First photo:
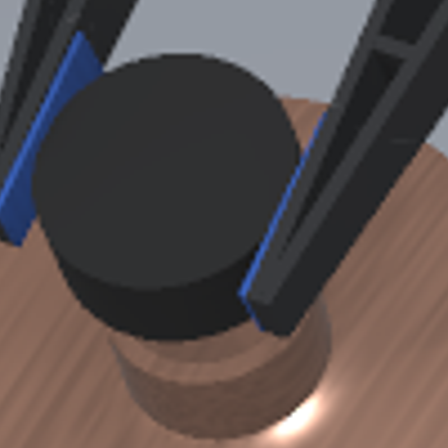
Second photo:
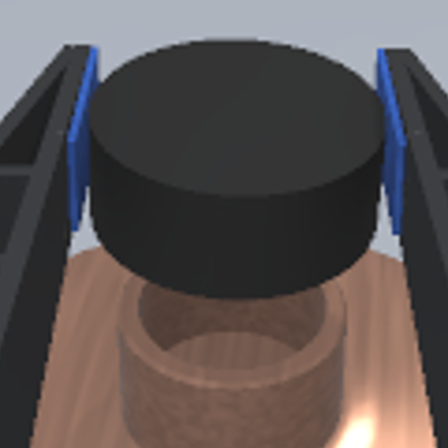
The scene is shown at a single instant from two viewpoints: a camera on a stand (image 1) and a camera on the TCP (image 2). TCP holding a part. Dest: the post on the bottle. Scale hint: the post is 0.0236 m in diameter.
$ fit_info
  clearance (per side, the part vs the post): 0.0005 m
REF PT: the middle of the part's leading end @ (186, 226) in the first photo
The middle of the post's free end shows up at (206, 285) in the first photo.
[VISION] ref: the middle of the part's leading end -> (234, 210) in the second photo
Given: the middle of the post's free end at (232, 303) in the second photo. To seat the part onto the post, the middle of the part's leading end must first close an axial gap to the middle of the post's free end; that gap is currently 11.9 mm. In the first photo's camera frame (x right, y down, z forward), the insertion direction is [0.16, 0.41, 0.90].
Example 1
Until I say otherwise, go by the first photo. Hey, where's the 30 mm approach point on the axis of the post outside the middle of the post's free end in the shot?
(156, 135)

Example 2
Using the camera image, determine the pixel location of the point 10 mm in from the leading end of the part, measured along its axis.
(167, 177)

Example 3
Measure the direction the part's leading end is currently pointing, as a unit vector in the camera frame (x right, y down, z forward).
[0.19, 0.39, 0.90]

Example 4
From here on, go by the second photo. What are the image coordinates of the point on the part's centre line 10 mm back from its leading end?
(237, 123)

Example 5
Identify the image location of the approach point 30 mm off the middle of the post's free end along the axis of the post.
(234, 51)

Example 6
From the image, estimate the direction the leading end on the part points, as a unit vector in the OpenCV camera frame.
[-0.04, 0.89, 0.45]

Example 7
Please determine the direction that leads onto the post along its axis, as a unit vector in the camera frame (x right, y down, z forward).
[-0.02, 0.88, 0.48]

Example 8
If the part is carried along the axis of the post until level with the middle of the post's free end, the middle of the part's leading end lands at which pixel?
(233, 304)

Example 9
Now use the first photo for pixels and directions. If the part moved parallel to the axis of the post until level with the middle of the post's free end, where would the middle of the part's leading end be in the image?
(205, 284)

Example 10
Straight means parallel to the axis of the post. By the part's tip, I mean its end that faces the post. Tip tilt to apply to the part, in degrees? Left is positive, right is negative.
+2°

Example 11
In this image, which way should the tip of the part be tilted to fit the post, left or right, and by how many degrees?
Left, 2 degrees

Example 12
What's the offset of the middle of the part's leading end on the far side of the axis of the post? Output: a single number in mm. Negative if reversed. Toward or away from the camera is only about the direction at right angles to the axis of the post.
0.2

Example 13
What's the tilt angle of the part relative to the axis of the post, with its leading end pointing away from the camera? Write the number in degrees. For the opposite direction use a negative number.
0

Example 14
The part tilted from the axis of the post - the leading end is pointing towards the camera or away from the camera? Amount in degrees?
0°
